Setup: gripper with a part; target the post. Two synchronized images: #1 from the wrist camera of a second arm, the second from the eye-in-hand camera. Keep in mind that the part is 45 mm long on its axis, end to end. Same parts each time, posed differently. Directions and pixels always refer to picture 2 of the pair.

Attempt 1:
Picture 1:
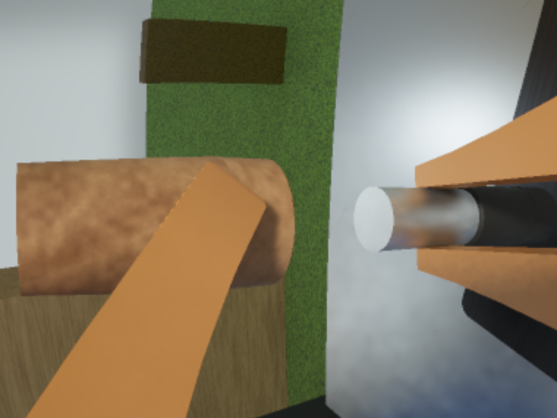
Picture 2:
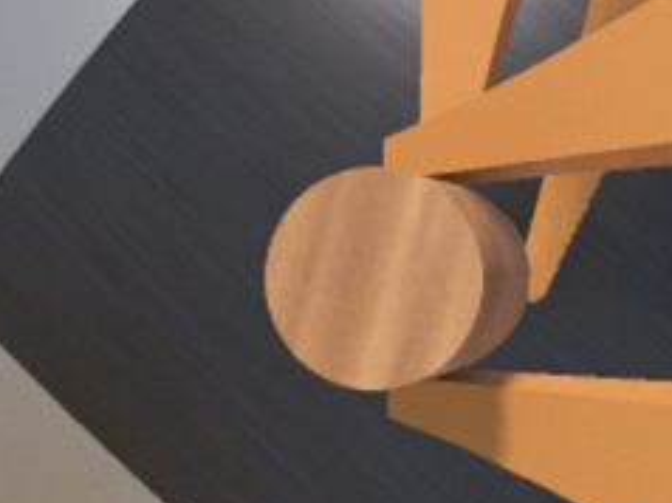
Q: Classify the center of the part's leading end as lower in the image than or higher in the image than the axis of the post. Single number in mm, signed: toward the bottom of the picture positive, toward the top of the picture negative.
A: 0

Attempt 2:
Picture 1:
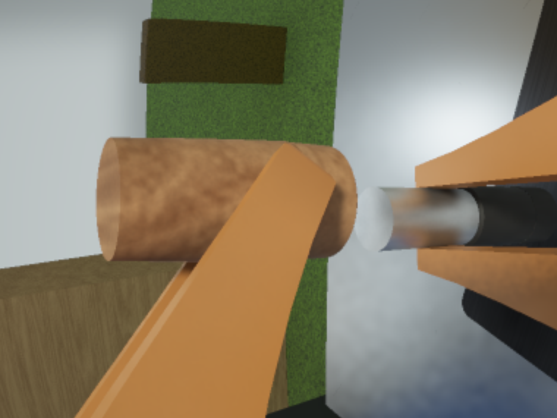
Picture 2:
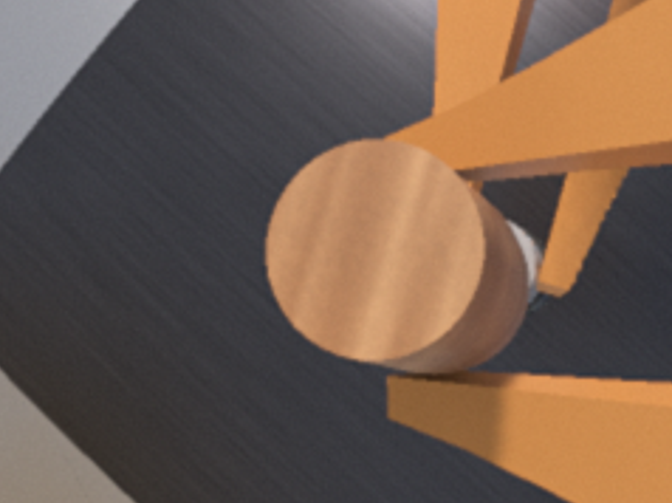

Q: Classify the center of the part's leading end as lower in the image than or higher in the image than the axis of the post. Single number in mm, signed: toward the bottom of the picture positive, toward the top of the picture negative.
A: 3

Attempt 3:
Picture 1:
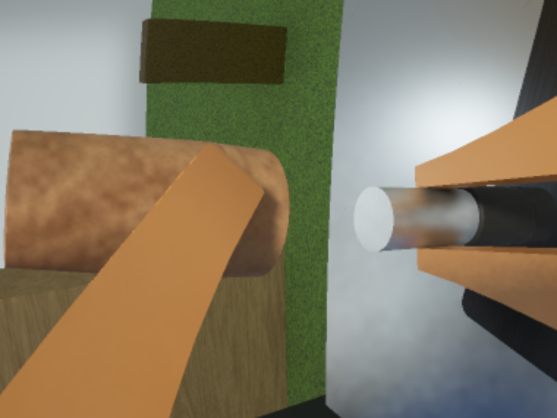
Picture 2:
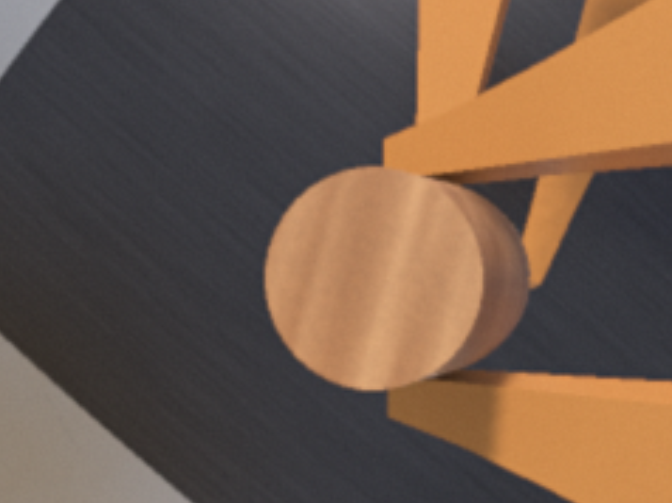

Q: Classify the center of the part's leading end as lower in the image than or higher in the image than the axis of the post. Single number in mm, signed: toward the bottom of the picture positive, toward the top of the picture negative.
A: -1
